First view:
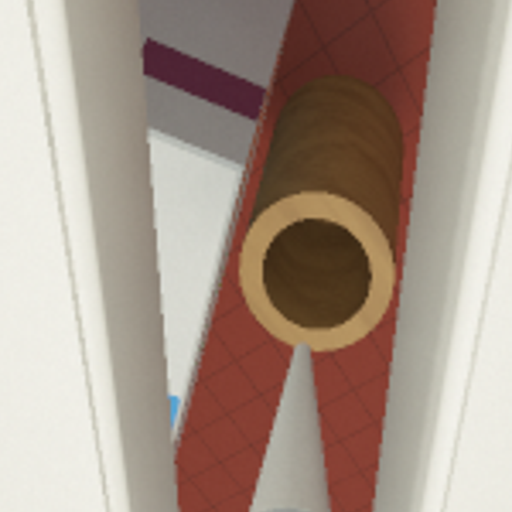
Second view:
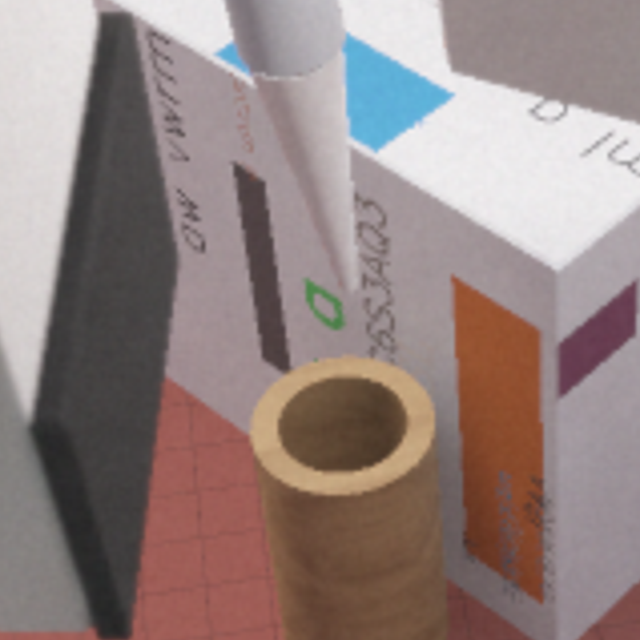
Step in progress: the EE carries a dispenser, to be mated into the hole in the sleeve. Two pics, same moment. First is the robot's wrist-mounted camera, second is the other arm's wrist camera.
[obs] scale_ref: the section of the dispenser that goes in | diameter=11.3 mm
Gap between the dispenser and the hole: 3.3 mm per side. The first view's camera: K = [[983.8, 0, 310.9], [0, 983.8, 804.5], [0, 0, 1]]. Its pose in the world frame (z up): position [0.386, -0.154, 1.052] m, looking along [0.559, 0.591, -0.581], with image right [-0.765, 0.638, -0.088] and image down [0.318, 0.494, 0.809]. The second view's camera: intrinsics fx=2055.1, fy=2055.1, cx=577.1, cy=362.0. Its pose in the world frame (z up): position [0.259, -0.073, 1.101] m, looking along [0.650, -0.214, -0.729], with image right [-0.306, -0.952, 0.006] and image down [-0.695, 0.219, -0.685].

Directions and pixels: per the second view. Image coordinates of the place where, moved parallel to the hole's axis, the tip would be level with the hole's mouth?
(364, 432)
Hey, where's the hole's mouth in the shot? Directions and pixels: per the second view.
(343, 423)
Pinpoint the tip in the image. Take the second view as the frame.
(348, 286)
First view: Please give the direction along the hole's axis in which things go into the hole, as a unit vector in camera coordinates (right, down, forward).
[0.09, -0.81, 0.58]
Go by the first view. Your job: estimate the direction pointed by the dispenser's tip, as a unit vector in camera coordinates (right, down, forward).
[0.04, -0.85, 0.52]
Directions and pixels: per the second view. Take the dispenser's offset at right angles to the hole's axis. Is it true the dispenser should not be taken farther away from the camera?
No
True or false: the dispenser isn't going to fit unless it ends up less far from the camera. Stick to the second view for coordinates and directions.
False
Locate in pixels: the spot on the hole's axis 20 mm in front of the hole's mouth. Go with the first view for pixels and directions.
(305, 341)
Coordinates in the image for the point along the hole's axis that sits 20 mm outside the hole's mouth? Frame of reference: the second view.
(331, 322)
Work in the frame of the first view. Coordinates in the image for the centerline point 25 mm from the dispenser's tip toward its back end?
(294, 466)
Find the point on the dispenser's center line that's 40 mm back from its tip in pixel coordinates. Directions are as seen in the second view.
(291, 40)
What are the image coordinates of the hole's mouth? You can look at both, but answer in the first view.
(316, 276)
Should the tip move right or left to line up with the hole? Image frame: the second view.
Left
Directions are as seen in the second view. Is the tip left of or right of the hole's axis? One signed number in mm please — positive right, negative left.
2.8
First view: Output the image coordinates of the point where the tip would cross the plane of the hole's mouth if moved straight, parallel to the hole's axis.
(318, 254)
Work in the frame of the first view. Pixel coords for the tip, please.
(302, 349)
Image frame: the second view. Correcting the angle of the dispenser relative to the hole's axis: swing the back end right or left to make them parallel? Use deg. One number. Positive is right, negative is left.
5
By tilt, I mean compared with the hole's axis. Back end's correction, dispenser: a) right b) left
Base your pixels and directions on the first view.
b
